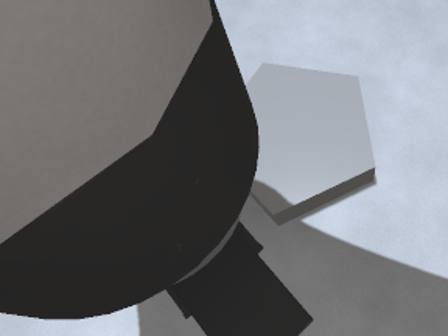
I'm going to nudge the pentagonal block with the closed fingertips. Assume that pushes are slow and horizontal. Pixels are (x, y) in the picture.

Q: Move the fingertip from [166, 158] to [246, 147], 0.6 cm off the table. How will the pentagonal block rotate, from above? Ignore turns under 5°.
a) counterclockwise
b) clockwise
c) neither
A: c

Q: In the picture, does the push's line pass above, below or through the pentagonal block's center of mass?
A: Through it
